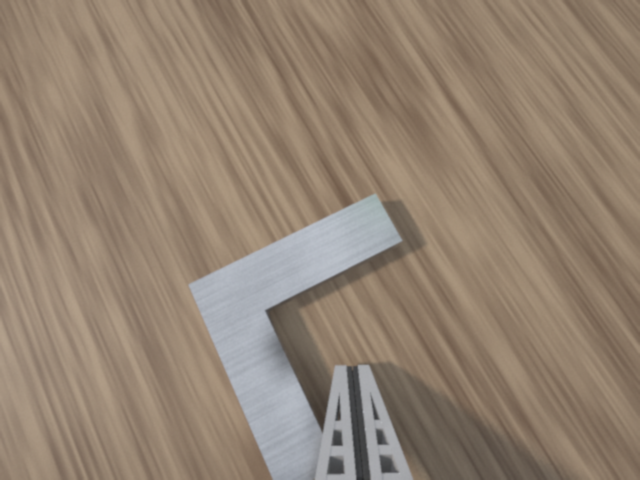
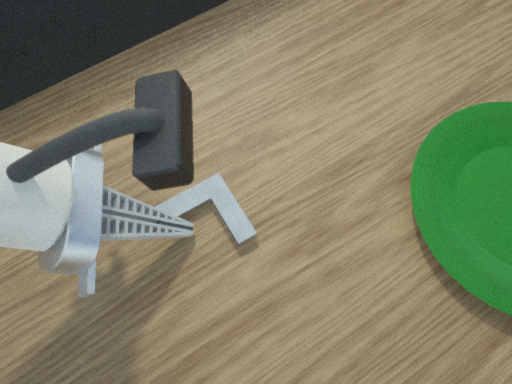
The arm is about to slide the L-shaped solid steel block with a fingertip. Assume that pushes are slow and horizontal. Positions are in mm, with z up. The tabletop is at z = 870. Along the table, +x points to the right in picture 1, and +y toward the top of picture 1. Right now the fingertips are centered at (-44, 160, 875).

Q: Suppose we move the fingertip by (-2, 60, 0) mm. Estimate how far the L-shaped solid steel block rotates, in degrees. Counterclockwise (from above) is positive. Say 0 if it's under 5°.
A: 27
